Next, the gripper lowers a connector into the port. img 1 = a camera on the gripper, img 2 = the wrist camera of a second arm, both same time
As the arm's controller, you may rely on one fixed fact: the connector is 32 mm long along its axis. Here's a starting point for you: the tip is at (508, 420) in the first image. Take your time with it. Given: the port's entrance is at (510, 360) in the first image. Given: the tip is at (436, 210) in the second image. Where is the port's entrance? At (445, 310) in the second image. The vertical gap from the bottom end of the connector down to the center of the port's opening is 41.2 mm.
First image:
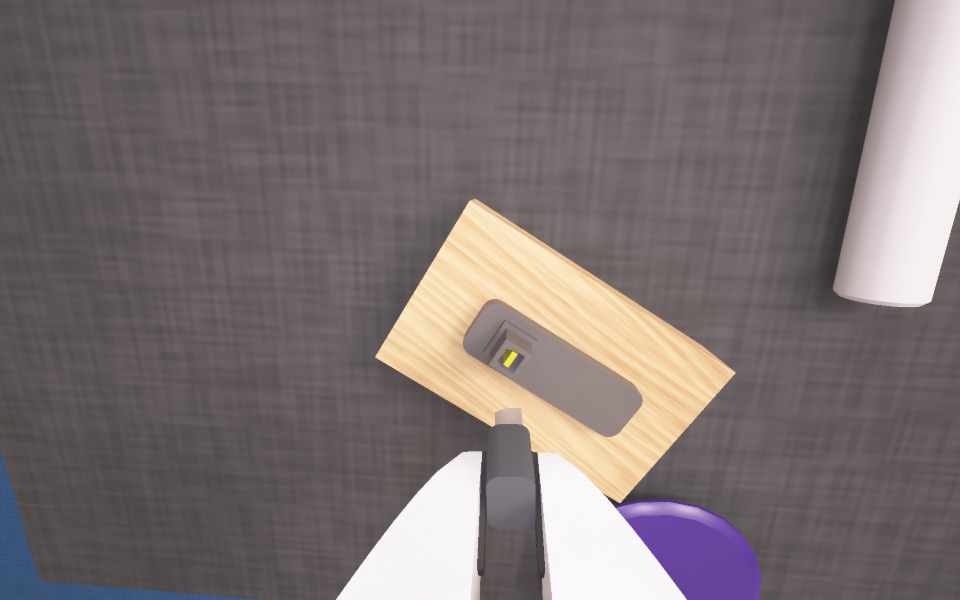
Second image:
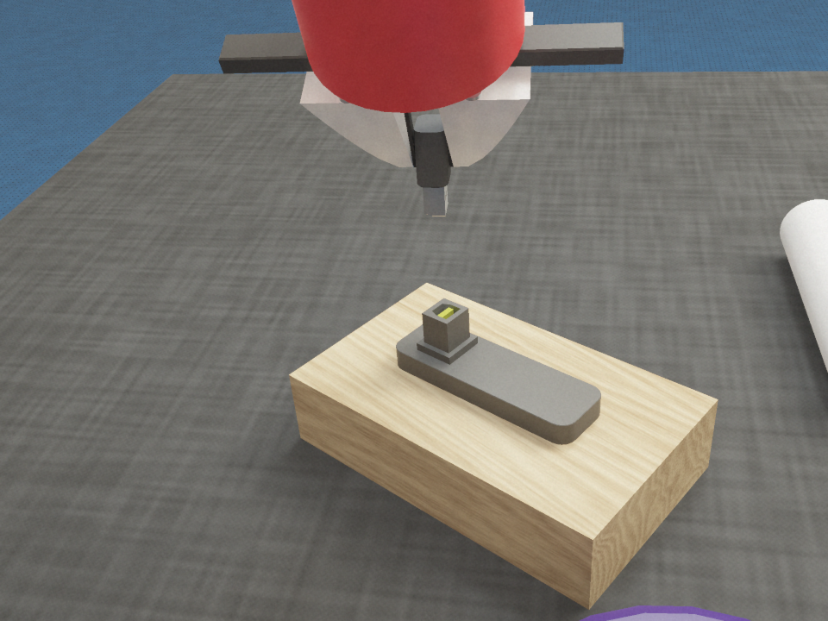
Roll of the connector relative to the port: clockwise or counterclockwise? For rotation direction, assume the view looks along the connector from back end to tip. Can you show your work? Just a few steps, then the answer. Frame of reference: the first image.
Across its tip, its midline runs from (495, 420) to (521, 420)
Matched to the port, that would run from (497, 413) to (519, 426)
So it's rolled about 34° counterclockwise
Final answer: counterclockwise
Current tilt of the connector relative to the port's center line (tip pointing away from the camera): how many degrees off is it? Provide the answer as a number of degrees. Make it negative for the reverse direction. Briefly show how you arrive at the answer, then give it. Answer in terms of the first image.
If it were straight, the connector would be seen about 31° from end-on
It's seen about 32° from end-on
Its back end leans 32 - 31 = 1° farther from the camera, so its tip points closer to the camera
Final answer: -1
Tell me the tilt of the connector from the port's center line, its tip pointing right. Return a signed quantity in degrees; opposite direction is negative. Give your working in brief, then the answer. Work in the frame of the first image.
Tip at (508, 420)
30 mm back along its center line: (510, 498)
If it were straight, that would be at (508, 494)
The difference has a component of 2.1 px right
At about 4.69 px/mm, that's 2.1 / 4.69 = 0.4 mm
Its back end leans asin(0.4 / 30) = 1° that way, so its tip points left
Final answer: -1
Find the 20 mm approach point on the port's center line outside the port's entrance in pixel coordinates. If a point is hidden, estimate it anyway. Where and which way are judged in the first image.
(510, 384)
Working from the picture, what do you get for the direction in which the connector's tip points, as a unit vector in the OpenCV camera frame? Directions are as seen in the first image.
[0.05, -0.29, 0.96]
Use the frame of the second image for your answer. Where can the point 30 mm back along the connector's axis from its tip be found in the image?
(431, 127)
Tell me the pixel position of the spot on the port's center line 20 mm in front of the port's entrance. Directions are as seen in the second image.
(442, 263)
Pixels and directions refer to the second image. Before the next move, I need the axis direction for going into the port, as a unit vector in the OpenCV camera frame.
[0.07, 0.83, 0.55]
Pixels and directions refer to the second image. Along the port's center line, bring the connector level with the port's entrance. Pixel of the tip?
(442, 311)
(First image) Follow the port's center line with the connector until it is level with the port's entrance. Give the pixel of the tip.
(507, 362)
